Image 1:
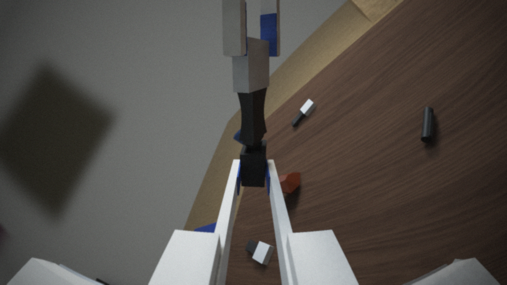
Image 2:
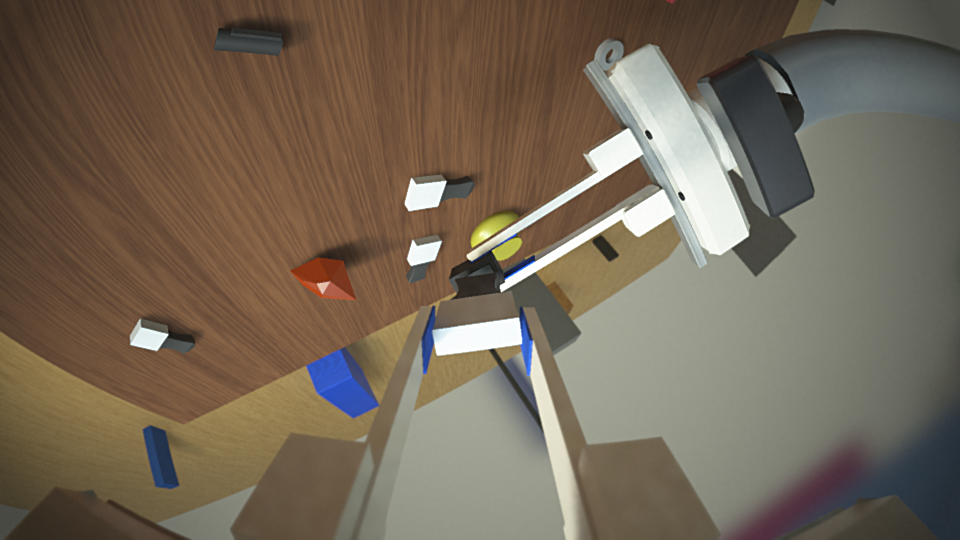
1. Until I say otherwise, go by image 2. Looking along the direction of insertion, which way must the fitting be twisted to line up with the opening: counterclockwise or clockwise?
counterclockwise

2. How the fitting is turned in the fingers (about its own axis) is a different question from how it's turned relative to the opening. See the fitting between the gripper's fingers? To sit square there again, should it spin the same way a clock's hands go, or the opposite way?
It should spin the same way as a clock's hands, by 9°.
